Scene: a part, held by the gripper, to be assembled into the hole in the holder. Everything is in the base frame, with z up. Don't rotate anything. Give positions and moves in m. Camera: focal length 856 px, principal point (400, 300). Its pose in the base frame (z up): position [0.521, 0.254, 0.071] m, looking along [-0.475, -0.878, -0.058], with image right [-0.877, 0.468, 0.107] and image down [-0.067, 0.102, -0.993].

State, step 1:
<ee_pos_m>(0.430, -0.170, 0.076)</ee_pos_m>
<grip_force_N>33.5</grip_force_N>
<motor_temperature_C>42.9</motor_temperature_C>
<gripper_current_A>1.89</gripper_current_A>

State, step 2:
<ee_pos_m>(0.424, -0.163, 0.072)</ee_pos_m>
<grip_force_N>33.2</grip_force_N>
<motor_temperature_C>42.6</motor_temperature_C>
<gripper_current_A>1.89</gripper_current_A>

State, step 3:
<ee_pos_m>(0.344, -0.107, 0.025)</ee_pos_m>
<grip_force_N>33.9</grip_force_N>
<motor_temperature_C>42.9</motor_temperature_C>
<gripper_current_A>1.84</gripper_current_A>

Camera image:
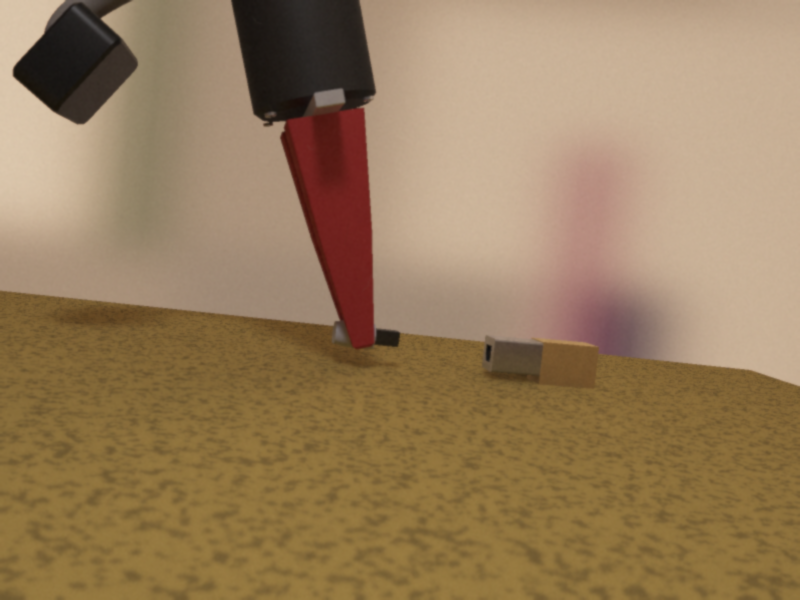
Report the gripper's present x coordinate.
0.344 m
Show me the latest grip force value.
33.9 N
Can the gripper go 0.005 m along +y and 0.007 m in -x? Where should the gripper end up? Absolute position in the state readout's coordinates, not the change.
(0.337, -0.102, 0.025)
